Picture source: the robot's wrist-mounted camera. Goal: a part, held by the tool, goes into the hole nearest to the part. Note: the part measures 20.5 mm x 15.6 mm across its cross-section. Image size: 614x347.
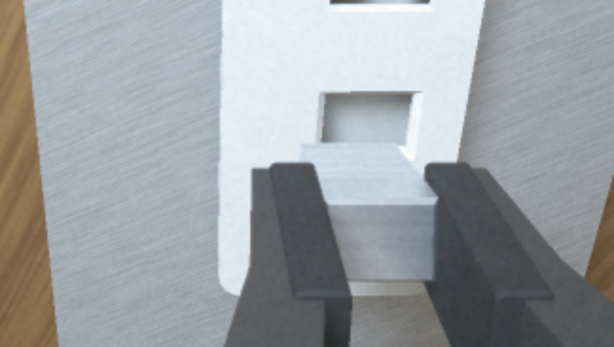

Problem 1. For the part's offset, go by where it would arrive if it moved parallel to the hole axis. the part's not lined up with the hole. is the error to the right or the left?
to the left

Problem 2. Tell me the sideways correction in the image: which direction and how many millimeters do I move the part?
Right, 8.2 mm

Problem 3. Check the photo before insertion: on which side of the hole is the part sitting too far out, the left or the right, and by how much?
The left, 8.2 mm

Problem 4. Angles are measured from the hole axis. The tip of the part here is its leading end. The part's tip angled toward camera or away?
away

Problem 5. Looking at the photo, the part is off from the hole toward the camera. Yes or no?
Yes

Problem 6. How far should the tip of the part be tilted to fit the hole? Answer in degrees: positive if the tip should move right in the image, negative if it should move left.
+6°

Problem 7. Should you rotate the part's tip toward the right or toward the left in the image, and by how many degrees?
Toward the right, 6°
